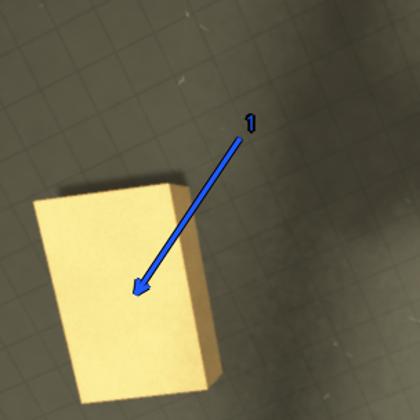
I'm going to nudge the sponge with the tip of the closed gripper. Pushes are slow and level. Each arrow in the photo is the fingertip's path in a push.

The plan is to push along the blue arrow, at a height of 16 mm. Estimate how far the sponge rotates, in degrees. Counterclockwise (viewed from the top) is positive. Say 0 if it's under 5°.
18
